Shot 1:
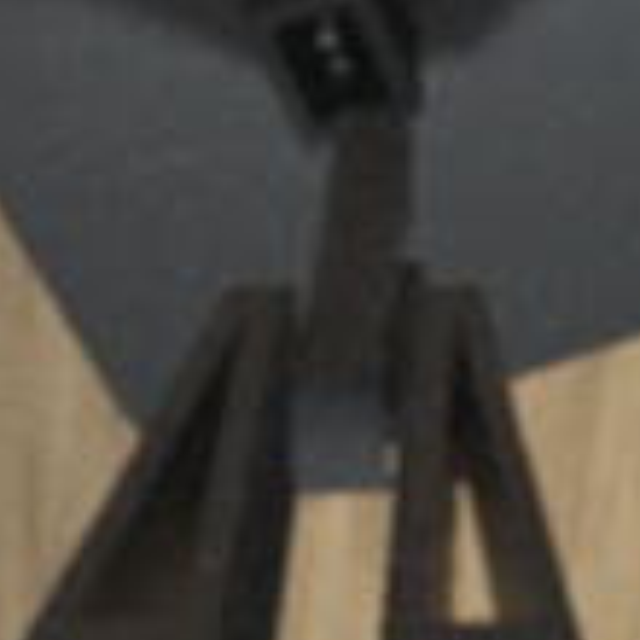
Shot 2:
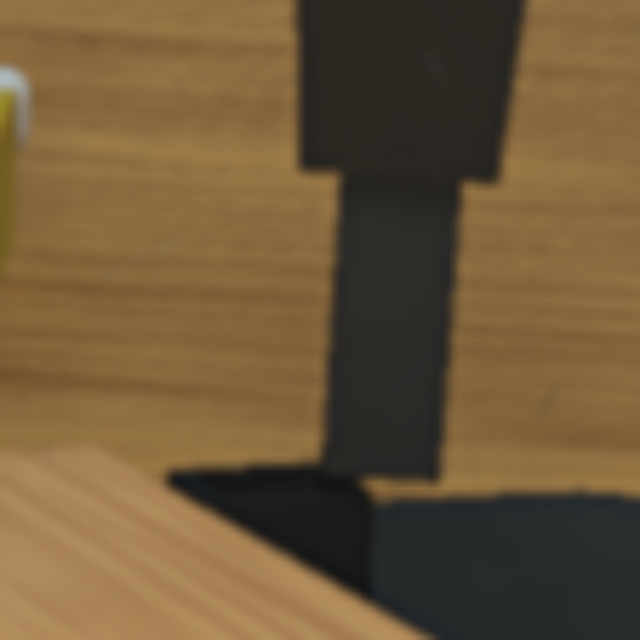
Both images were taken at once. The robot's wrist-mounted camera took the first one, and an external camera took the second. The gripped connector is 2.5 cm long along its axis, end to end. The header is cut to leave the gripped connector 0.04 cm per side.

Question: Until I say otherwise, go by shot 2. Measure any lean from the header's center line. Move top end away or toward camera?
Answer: away
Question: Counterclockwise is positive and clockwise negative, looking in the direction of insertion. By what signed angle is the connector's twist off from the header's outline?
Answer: -20°
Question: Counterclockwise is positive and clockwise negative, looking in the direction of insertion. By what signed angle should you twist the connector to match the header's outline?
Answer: +20°
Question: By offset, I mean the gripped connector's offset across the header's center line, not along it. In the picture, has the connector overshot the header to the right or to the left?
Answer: It has overshot to the right.
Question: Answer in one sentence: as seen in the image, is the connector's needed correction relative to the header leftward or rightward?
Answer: Its needed correction is leftward.
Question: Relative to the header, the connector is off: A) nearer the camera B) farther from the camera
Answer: B
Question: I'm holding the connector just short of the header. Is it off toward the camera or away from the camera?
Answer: It's off away from the camera.
